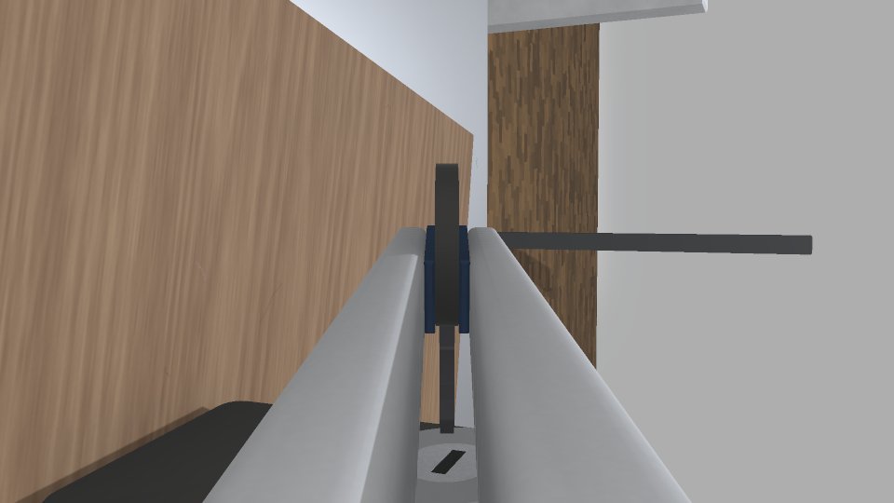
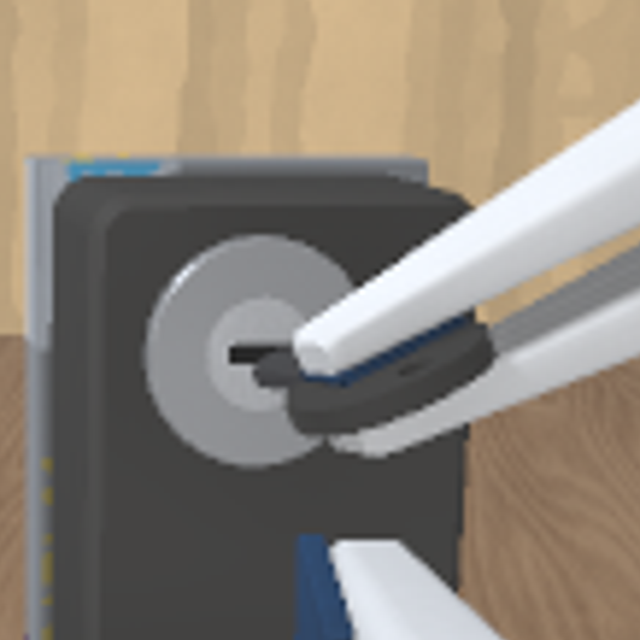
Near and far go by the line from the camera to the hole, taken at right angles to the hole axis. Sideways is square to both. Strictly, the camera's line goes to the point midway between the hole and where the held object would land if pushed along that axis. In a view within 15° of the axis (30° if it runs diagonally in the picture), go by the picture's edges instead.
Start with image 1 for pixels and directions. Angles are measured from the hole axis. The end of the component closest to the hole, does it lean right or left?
It leans left.
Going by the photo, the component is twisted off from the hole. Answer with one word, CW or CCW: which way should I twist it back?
CW
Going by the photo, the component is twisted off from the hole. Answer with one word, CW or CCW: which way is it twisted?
CCW
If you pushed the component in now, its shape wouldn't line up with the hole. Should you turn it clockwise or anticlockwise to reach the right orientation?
Turn it clockwise.
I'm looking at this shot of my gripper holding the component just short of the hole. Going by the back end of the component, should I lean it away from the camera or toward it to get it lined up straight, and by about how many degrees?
Away from the camera, 10°
